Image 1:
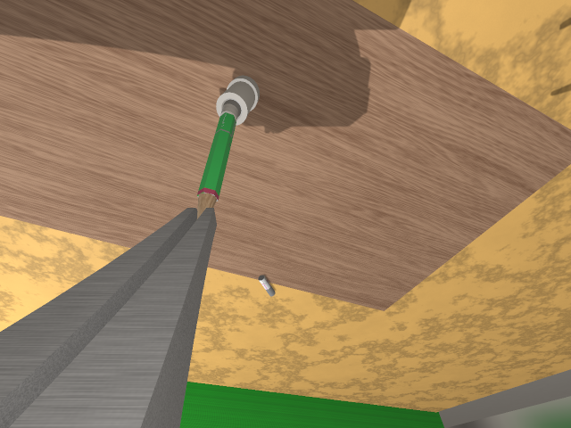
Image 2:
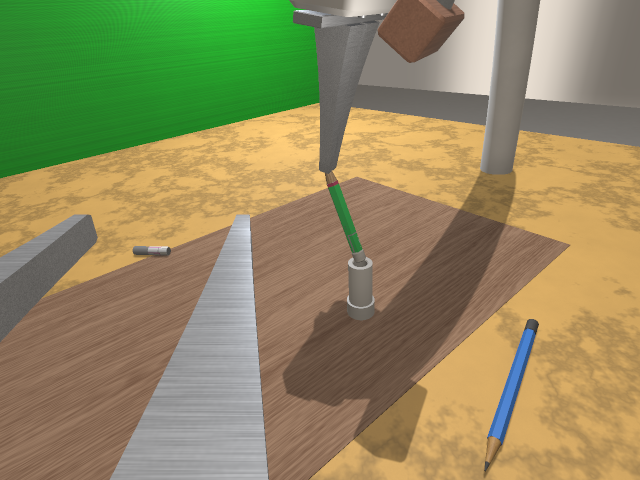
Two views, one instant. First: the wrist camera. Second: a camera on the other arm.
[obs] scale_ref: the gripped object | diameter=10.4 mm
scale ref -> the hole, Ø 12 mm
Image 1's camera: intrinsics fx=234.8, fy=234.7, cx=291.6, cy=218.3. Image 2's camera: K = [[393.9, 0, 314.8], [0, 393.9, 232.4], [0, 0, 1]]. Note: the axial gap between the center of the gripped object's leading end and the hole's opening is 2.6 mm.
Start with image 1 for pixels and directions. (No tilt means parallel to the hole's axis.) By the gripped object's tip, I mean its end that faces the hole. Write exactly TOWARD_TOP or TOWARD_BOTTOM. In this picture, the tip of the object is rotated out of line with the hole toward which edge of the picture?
TOWARD_TOP
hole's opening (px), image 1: (231, 109)
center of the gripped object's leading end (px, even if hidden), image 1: (230, 110)
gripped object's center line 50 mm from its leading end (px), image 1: (215, 166)
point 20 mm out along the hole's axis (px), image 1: (224, 118)
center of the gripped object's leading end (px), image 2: (360, 260)
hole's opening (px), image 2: (360, 262)
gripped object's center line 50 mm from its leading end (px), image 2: (340, 206)
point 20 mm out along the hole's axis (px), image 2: (360, 242)
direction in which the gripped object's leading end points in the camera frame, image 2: [0.35, 0.89, 0.28]
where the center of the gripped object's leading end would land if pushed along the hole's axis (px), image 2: (360, 262)
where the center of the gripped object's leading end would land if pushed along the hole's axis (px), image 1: (231, 109)
